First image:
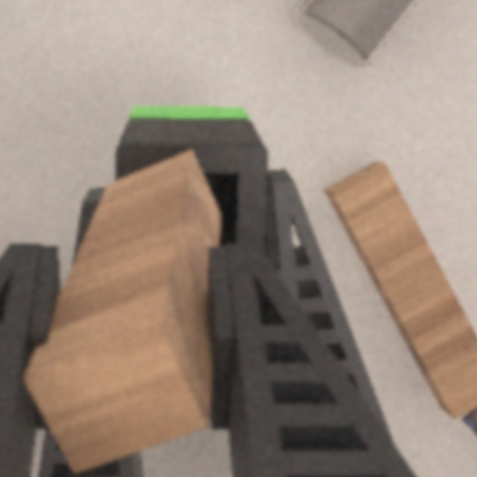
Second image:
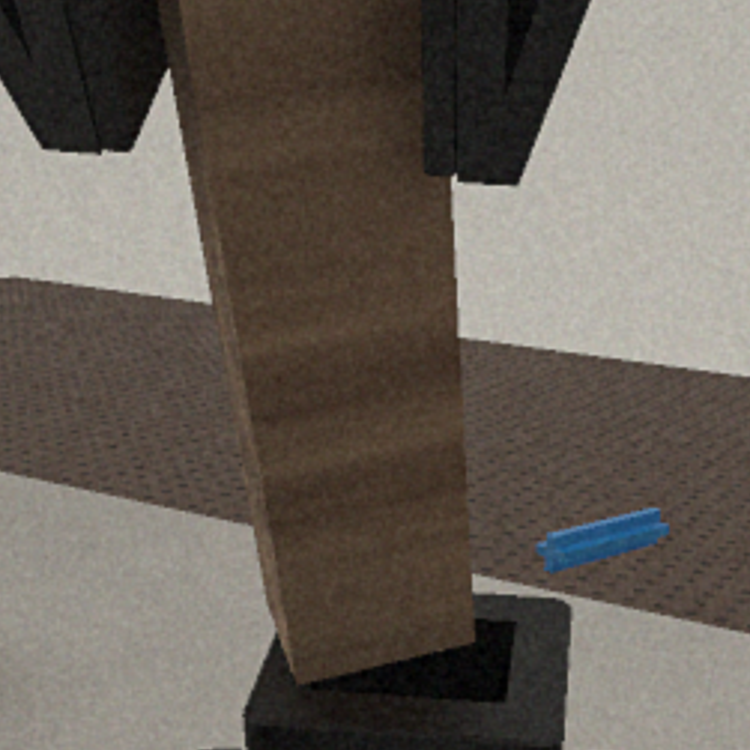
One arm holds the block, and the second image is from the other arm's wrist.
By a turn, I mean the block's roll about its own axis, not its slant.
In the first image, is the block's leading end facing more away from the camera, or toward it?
away

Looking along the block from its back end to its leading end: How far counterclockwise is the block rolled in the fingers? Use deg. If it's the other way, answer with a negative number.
24
